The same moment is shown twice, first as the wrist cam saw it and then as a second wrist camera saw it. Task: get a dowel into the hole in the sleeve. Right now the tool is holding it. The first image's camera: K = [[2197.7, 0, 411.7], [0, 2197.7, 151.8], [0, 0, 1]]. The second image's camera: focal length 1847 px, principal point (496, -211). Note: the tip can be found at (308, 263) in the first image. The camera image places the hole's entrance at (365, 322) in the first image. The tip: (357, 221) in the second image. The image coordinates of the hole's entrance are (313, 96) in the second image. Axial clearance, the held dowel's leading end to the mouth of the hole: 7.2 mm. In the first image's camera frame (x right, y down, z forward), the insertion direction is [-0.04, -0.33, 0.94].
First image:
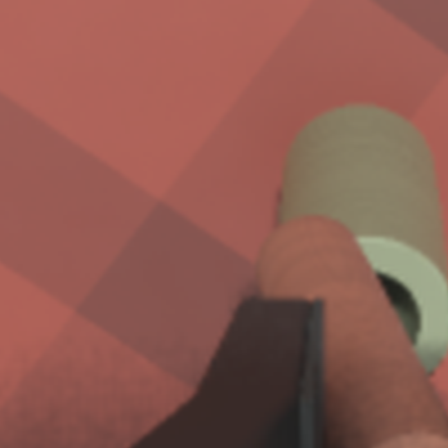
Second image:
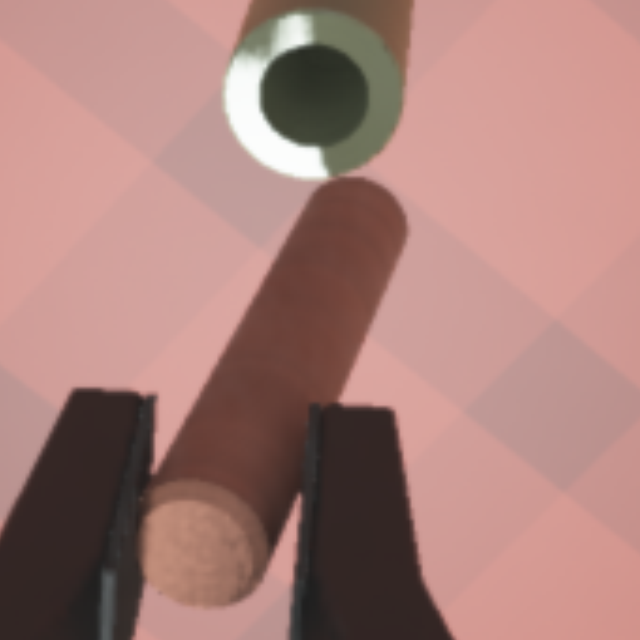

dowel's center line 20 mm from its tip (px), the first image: (344, 344)
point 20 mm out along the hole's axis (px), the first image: (369, 411)
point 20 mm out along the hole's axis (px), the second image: (293, 185)
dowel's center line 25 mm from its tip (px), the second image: (288, 360)
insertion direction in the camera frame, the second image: [-0.01, -0.23, 0.97]
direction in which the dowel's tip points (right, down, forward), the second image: [0.15, -0.23, 0.96]
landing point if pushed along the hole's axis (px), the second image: (362, 188)
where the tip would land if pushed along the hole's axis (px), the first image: (308, 235)
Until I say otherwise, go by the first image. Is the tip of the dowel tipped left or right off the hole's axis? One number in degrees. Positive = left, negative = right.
9
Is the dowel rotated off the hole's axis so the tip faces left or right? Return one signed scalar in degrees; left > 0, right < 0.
9
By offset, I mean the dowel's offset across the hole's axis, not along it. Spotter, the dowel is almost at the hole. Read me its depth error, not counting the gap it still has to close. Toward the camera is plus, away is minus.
+9.3 mm
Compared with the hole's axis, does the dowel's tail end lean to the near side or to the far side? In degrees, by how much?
1° to the near side
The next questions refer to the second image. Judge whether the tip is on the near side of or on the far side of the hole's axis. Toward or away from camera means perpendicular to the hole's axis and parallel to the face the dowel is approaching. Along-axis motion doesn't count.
far side
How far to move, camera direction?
8.7 mm toward the camera.
